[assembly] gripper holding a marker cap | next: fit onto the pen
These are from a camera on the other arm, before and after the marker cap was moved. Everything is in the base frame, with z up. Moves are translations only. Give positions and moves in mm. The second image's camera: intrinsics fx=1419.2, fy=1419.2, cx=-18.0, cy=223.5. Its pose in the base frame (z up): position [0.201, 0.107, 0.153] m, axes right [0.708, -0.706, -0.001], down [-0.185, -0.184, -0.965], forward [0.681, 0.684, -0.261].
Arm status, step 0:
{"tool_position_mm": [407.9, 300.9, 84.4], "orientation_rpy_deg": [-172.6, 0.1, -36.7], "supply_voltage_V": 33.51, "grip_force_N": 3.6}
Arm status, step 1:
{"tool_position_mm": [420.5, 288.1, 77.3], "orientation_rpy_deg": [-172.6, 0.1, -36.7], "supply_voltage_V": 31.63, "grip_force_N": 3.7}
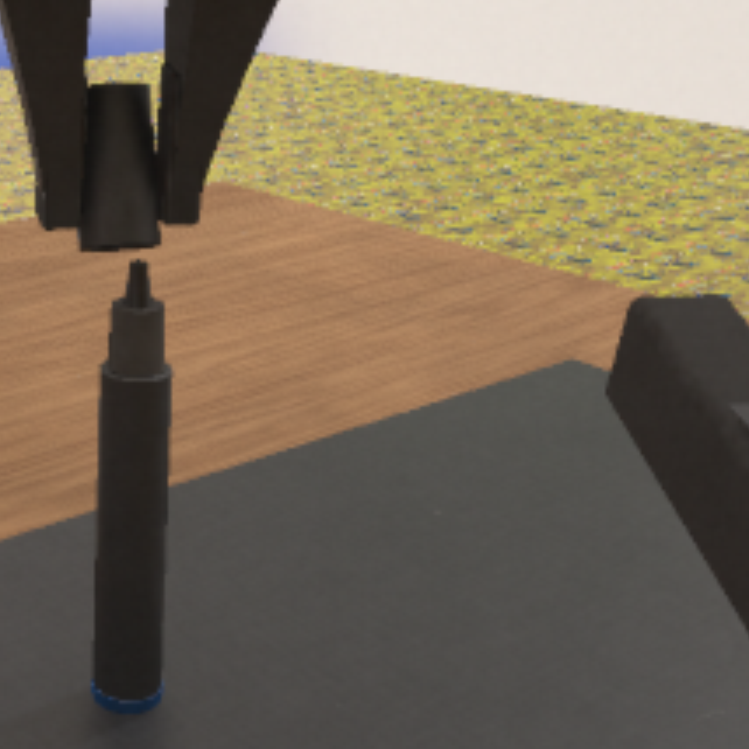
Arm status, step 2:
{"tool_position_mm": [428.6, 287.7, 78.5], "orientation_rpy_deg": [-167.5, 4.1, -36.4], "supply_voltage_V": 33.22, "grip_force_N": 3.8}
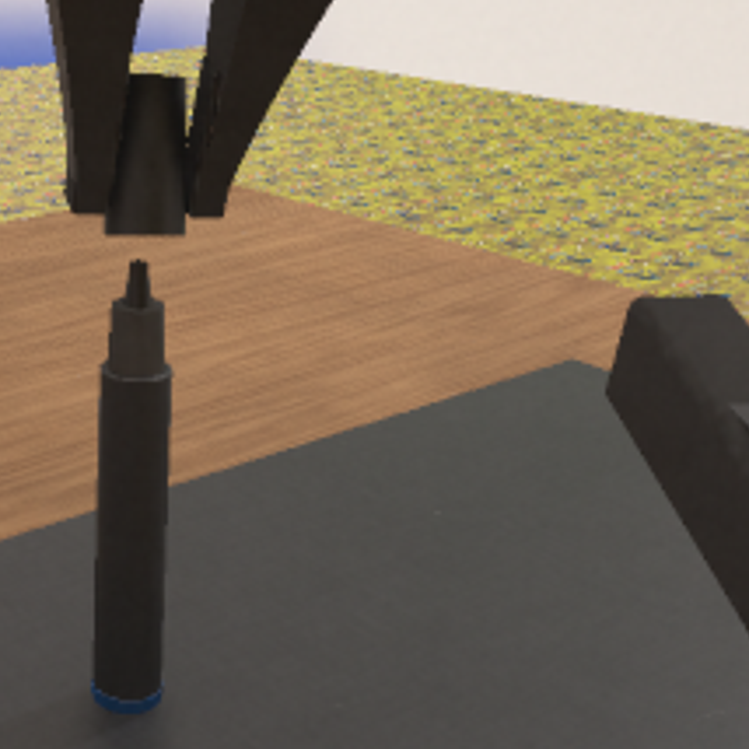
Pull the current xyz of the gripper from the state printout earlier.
[428.6, 287.7, 78.5]

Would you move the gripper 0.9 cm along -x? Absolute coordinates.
[419.6, 287.7, 78.5]
